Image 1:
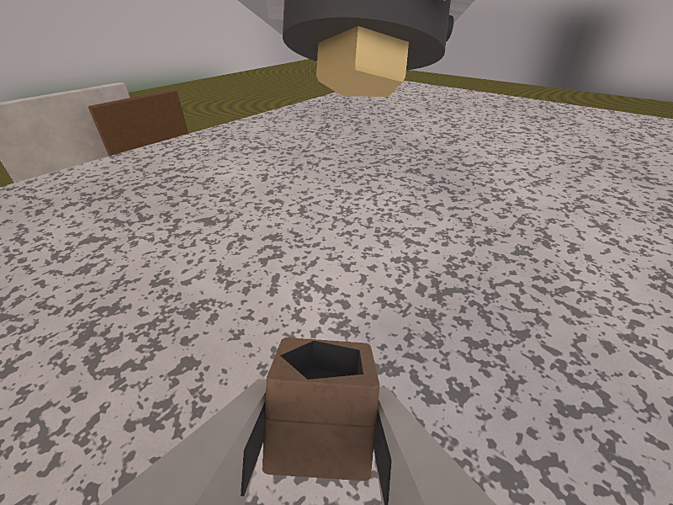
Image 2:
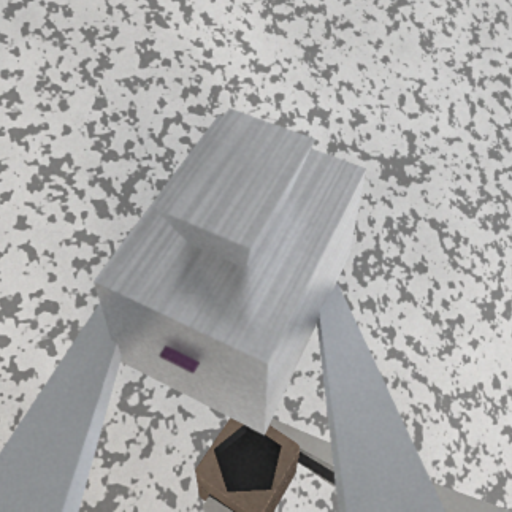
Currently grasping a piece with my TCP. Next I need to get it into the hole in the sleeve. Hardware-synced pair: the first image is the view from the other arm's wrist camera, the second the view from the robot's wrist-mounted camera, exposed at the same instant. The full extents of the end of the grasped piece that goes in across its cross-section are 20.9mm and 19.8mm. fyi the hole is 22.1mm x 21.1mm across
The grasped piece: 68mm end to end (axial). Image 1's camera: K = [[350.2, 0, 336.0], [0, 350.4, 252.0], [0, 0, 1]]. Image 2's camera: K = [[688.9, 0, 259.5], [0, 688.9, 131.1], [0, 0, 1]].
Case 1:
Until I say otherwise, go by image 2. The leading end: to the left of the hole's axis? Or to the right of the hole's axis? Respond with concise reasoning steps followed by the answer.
Leading end at [241, 343], hole at [248, 459]
Gap along the axis ≈ 68.1 mm
Pushed straight in, it lands at [242, 440]
Its miss has a component of 5.2 px to the left
Scale that way ≈ 3.1 px/mm
Offset = 5.2 / 3.1 = 1.7 mm
So: Left
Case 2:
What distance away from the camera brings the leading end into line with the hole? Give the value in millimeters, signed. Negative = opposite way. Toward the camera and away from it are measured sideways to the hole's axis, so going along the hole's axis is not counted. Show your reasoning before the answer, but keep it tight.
Image 2: leading end at [241, 343], hole at [248, 459]
Image 1: leading end at [361, 86], hole at [325, 358]
Let g be the gap along the axis, d the offset away from image 2's camera, and s the offset to the right in image 2
s ≈ -1.7 mm
In image 2 it looks 26.4 mm out along the axis: 0.31 g + 0.95 d + 0.01 s = 26.4
In image 1 it looks 63.5 mm out along the axis: 0.9 g + 0.24 d - 0.36 s = 63.5
Solving: g = 68.4 mm, d = 5.5 mm
So: -5.5
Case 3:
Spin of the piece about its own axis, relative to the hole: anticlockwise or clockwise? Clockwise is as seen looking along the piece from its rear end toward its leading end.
Anticlockwise
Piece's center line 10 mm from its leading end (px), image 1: [364, 41]
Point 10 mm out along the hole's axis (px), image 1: [327, 321]
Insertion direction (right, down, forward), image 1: [-0.07, 0.99, 0.15]
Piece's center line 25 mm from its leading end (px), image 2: [240, 293]
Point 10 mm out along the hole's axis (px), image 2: [248, 448]
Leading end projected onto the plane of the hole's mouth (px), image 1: [340, 351]
